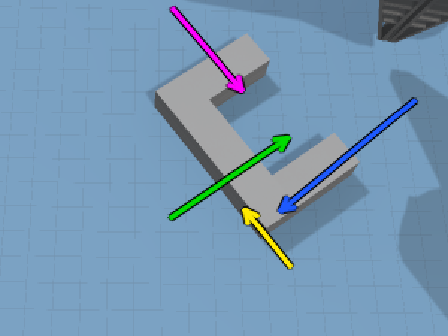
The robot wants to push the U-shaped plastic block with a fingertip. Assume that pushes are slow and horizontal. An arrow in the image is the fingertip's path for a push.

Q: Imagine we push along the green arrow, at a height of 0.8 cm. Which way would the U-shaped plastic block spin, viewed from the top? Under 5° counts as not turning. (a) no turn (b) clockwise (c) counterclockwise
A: c
